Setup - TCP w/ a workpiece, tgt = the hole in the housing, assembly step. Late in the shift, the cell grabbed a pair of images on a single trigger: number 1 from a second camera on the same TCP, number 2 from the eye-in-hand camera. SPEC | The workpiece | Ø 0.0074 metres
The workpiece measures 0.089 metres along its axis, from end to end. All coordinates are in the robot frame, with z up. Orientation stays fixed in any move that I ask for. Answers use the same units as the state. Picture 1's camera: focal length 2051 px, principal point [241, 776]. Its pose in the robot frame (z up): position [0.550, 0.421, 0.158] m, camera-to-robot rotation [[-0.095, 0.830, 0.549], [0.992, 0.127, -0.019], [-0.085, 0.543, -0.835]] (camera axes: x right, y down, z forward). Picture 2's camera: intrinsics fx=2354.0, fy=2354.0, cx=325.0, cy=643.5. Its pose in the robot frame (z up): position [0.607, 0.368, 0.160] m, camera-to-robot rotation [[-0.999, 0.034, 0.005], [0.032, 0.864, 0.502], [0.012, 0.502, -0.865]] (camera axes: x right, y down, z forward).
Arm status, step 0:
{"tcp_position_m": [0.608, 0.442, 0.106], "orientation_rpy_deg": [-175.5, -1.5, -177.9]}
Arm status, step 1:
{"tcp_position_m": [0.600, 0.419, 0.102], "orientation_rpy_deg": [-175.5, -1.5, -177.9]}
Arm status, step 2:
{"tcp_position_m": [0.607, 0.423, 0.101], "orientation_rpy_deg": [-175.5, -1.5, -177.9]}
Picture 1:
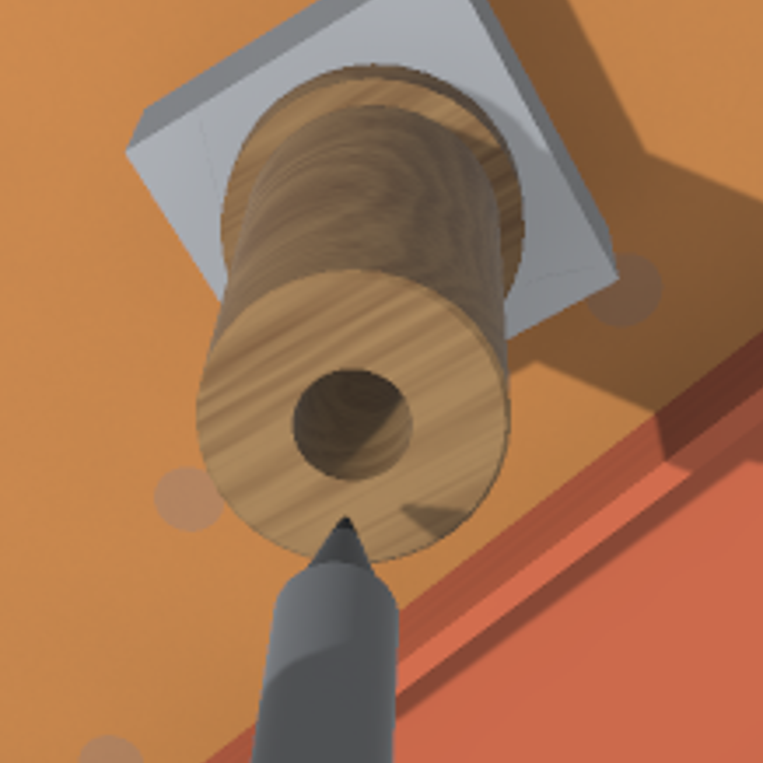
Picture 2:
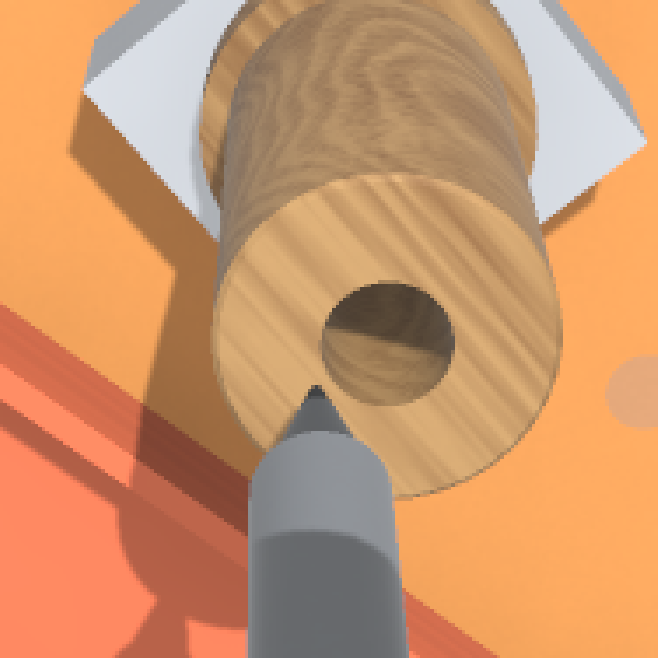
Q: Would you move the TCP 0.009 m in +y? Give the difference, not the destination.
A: [0.000, 0.009, 0.000]
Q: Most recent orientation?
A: [-175.5, -1.5, -177.9]
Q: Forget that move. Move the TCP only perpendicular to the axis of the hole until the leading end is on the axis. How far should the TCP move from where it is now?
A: [-0.004, 0.000, 0.000]
